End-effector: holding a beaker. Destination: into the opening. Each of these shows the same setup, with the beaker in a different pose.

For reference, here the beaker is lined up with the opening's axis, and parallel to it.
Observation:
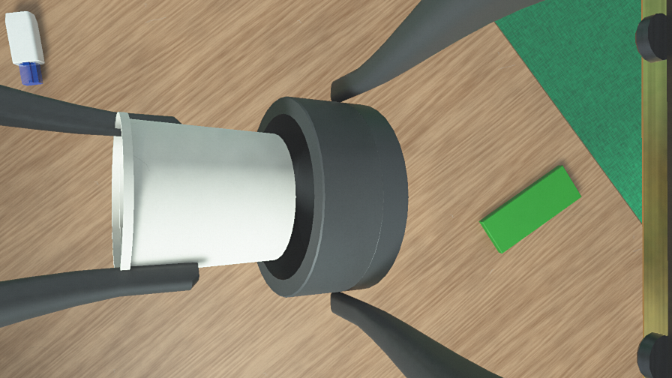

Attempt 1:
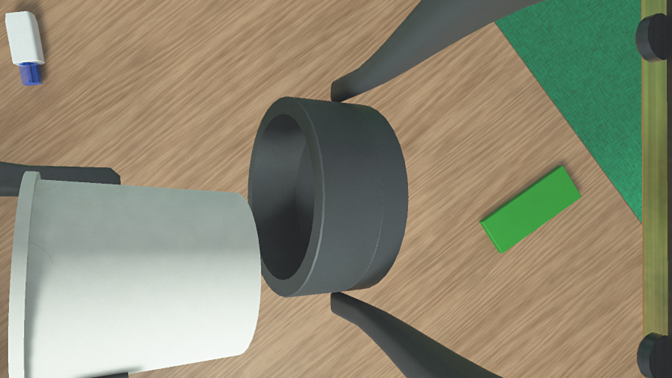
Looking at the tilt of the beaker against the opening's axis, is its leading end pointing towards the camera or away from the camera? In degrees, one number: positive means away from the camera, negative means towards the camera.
1
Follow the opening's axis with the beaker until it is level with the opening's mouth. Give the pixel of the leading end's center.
(312, 265)
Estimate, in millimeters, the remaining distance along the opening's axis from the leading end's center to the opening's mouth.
20.5 mm

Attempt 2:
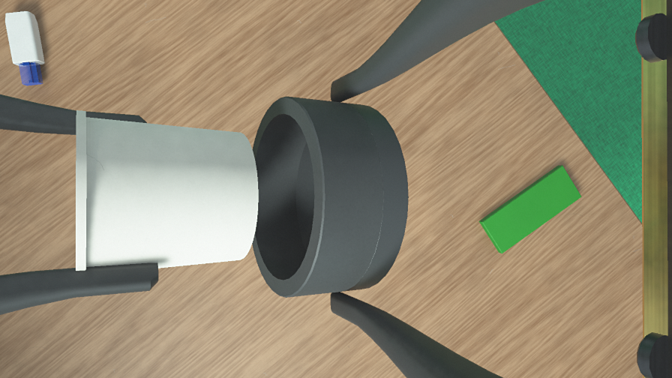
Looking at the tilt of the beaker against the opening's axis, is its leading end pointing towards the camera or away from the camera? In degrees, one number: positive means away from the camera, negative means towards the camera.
0
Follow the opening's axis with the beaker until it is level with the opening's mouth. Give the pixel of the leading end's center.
(274, 196)
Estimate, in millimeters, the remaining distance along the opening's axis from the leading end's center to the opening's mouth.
11.6 mm

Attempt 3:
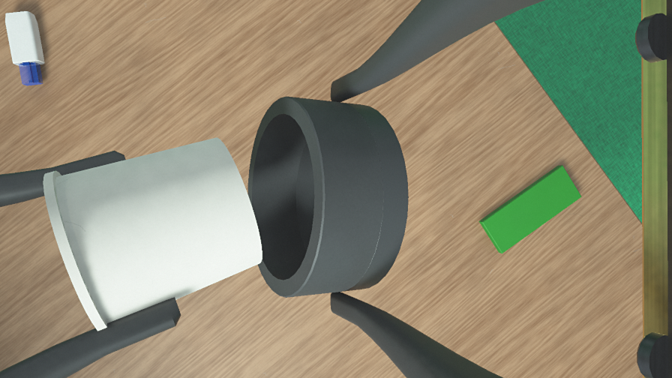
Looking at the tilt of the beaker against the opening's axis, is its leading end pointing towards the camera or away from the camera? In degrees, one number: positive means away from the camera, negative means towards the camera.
-6
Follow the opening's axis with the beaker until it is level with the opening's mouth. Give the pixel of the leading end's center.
(281, 201)
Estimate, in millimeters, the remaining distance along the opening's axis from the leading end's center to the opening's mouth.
13.5 mm

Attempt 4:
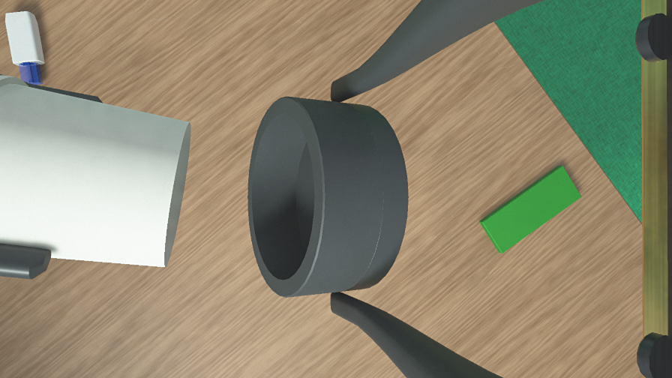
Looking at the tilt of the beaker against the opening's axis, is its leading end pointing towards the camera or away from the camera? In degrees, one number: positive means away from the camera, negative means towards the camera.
-14
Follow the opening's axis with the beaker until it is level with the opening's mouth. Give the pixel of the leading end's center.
(287, 194)
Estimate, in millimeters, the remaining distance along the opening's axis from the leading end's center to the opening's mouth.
30.1 mm

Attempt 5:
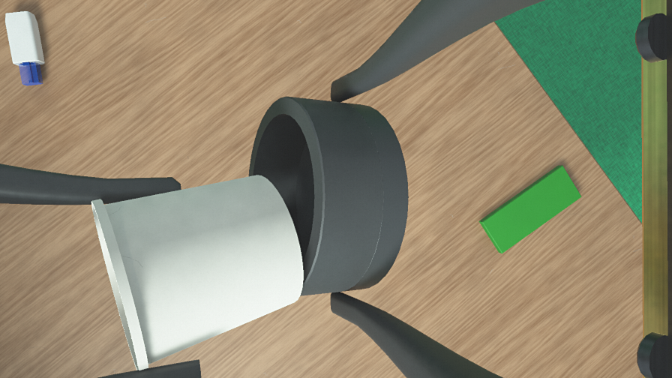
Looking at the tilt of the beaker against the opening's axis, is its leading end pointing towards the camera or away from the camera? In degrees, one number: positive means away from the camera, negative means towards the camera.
0
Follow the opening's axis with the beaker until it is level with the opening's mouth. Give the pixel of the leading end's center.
(286, 238)
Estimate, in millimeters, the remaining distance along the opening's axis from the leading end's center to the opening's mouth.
4.5 mm

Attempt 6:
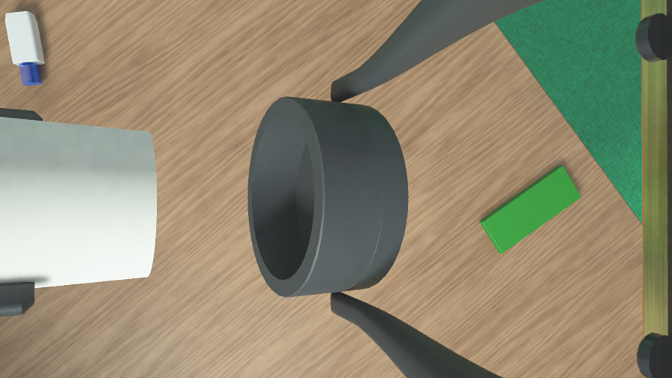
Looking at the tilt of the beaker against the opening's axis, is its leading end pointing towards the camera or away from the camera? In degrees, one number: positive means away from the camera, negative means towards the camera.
0
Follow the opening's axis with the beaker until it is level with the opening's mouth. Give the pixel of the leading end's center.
(280, 203)
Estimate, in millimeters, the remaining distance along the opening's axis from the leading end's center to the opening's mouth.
37.1 mm

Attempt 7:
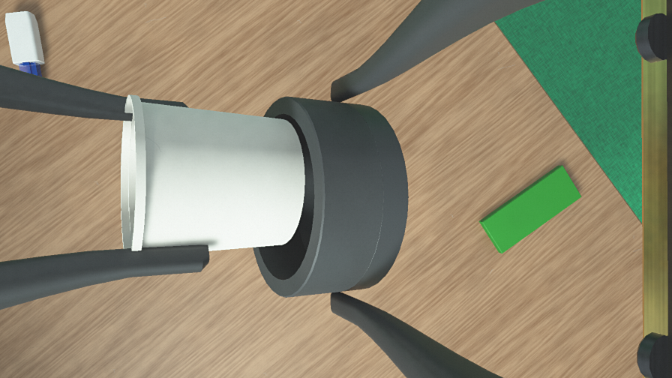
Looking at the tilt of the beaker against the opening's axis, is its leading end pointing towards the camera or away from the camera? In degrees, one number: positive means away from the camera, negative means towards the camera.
0
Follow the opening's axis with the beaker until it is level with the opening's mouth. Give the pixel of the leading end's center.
(279, 182)
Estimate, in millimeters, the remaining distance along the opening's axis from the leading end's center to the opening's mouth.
0.2 mm
